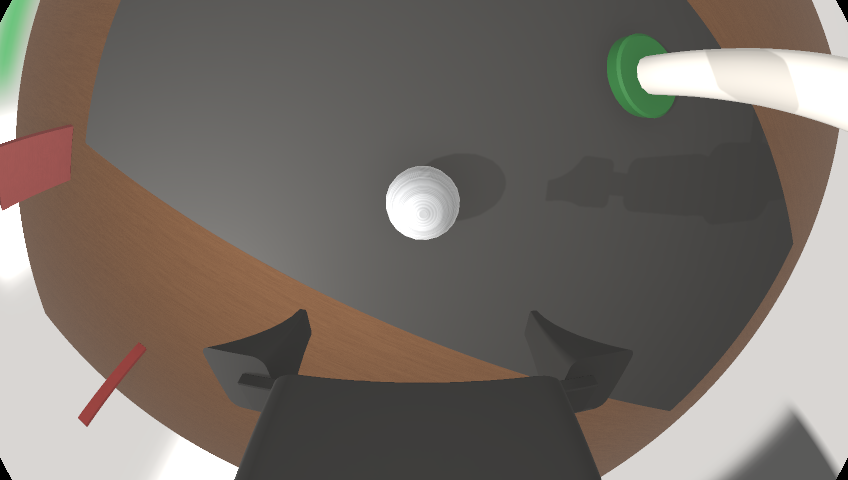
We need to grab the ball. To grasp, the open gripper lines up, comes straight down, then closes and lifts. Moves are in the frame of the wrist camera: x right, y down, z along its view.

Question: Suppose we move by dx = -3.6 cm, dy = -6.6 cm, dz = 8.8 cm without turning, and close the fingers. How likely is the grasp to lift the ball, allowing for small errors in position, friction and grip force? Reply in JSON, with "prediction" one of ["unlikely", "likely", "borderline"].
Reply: {"prediction": "unlikely"}
